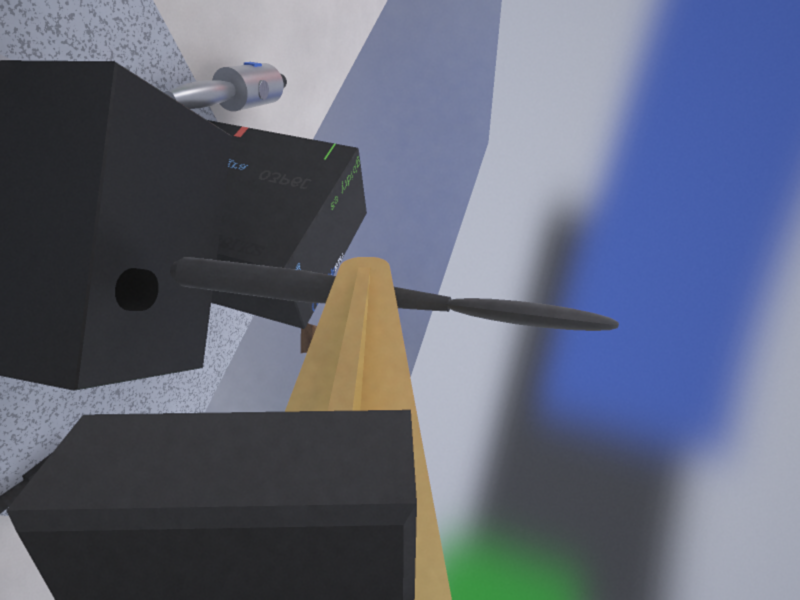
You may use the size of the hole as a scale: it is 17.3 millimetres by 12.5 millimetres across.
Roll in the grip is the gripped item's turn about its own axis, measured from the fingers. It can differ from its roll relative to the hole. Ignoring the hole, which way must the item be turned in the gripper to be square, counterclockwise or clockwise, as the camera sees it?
It must be turned counterclockwise in the gripper.
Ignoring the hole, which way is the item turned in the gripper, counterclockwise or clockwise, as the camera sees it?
It's turned clockwise in the gripper.
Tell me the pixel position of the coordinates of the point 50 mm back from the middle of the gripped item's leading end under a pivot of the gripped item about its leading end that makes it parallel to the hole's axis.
[336, 290]
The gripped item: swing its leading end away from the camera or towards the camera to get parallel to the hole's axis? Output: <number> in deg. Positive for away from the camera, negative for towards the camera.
0
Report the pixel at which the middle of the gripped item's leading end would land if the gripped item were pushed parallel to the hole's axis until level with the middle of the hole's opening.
[150, 267]
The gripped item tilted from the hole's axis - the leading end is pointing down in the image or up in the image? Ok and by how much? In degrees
0 degrees
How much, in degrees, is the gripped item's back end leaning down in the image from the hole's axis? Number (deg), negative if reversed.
0
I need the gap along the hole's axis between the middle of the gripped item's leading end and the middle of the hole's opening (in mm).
10.1 mm
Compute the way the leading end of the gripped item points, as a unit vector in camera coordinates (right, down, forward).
[-0.97, -0.12, 0.23]
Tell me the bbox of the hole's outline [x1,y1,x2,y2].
[114, 268, 158, 310]
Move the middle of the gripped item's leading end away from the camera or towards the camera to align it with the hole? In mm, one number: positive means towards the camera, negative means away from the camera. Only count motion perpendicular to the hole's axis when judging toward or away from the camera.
3.8
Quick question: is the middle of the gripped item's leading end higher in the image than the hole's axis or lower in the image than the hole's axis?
higher
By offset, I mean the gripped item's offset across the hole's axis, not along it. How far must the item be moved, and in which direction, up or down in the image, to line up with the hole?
7.1 mm down
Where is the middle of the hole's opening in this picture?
[138, 289]
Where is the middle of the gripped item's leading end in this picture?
[179, 270]
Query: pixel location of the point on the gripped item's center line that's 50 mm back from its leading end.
[336, 290]
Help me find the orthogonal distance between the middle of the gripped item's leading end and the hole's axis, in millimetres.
8.1 mm
